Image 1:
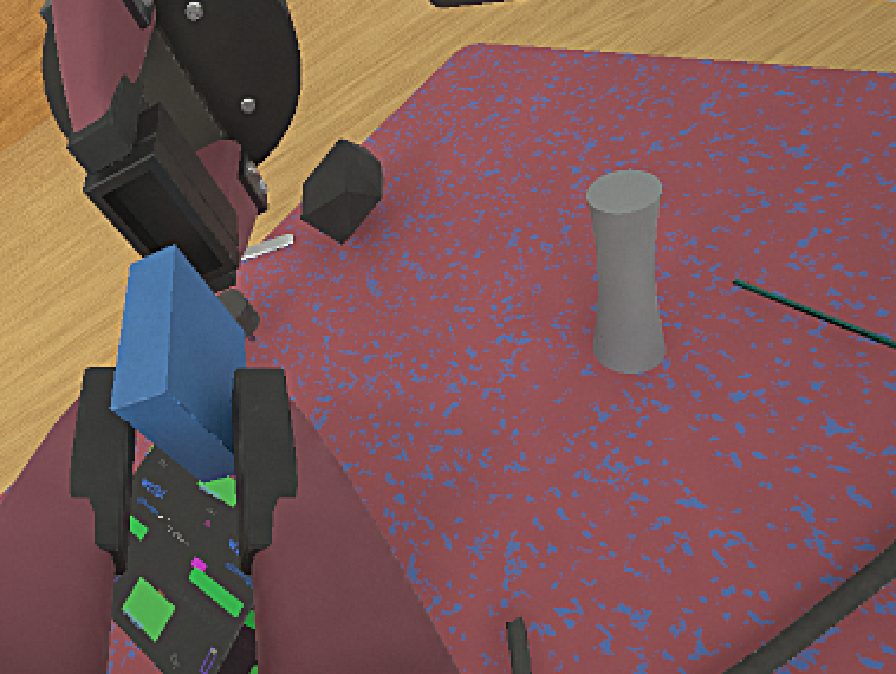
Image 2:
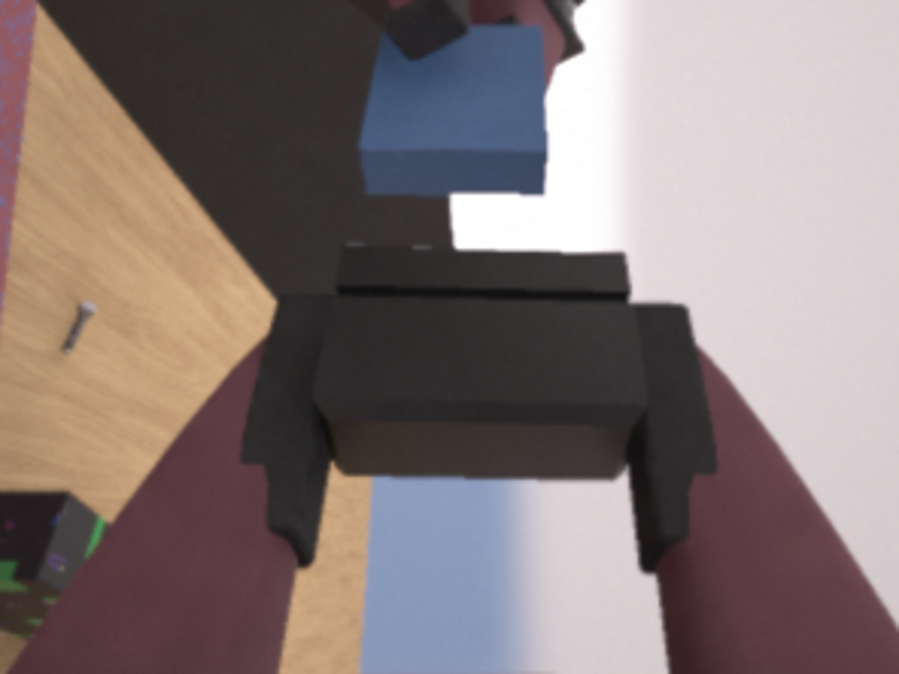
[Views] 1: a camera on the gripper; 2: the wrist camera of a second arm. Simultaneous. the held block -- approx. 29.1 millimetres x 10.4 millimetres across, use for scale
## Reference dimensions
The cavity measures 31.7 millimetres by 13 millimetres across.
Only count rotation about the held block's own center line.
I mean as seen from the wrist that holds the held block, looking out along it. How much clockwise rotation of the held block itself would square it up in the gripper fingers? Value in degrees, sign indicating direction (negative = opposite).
31
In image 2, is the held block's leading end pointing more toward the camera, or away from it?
Toward
